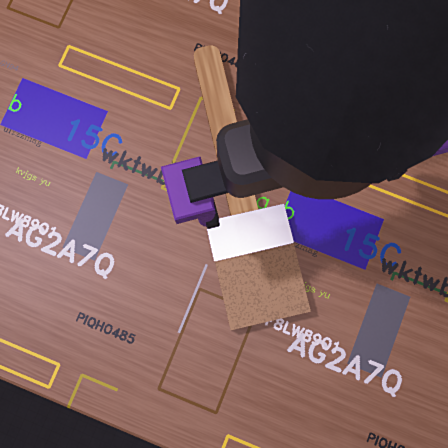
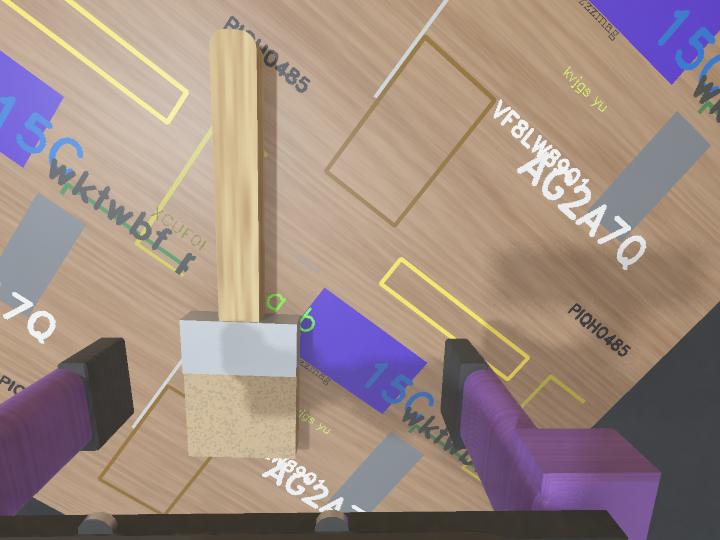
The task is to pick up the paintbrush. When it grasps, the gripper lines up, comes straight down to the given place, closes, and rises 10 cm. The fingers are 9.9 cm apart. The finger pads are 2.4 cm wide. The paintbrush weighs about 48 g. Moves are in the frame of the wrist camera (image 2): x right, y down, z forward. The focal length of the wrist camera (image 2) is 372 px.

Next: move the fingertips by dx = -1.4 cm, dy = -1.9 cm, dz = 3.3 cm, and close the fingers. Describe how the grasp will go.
The fingers miss it, and close on air.

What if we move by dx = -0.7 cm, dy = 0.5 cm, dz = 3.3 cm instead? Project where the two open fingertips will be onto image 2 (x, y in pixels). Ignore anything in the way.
(161, 366) and (406, 366)

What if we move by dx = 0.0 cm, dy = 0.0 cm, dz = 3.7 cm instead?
(186, 350) and (422, 351)

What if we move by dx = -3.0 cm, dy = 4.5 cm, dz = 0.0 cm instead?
(35, 518) and (349, 515)

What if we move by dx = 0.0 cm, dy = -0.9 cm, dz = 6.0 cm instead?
(208, 320) and (414, 321)

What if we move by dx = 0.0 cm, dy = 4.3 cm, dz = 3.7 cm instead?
(185, 453) and (422, 452)

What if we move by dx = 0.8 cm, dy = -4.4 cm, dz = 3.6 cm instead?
(203, 244) and (441, 246)

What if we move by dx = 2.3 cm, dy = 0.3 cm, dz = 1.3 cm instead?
(218, 374) and (498, 374)
